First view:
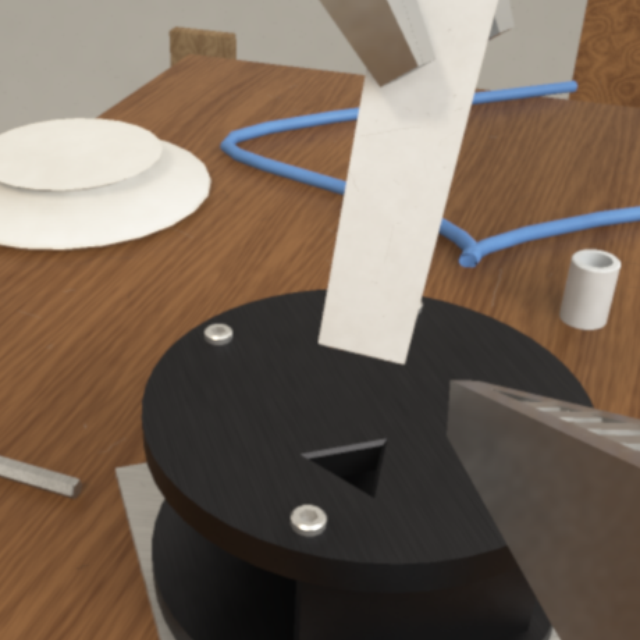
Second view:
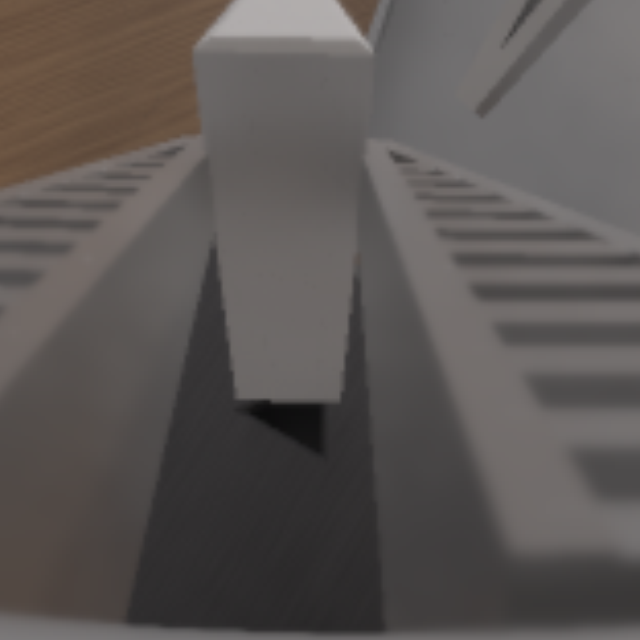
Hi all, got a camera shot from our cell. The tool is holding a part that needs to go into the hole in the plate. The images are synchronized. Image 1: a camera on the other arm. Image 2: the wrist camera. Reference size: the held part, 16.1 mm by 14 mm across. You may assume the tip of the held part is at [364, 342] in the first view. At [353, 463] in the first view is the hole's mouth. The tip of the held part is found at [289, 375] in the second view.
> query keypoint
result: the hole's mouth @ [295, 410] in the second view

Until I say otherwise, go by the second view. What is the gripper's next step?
Swing the part's back end 8° toward the bottom of the picture, pivoting on its tip. Roll it 29° clockwise, as seen from its back end. Then slide it straight in.
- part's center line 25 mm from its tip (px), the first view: [388, 230]
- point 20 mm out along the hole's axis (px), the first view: [360, 383]
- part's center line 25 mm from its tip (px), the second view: [288, 312]
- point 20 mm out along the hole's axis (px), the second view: [291, 388]
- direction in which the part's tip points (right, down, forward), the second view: [0.00, 0.54, 0.84]
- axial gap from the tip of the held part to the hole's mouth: 29.4 mm
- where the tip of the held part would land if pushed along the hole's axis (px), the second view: [295, 409]
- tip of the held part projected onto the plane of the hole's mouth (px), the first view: [354, 463]
